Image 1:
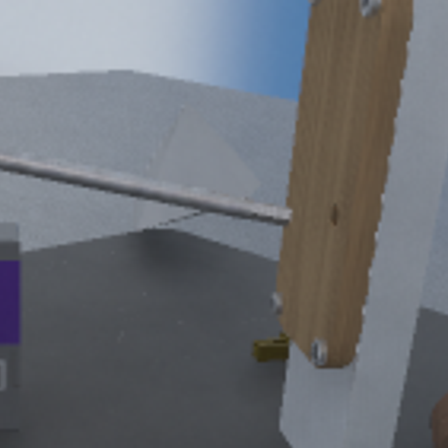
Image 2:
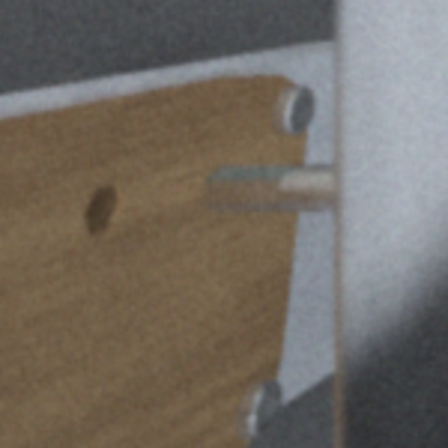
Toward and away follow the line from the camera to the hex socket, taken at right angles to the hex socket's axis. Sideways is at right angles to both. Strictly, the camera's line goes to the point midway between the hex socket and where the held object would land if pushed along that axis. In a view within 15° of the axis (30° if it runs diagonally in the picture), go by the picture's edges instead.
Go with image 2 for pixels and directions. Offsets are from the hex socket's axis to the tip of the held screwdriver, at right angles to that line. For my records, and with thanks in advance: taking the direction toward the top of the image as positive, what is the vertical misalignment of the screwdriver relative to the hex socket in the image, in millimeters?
+1 mm
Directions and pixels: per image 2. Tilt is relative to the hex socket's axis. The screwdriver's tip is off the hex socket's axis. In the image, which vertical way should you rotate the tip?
Down
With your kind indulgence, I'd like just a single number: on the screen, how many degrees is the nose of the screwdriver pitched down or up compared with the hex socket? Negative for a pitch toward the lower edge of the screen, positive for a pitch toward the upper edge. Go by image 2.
+1.8°
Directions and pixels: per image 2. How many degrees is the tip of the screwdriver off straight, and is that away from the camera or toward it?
10.0°, away from the camera
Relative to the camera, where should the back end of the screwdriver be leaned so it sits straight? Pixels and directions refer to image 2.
Away from the camera
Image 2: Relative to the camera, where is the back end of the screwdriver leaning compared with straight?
Toward the camera
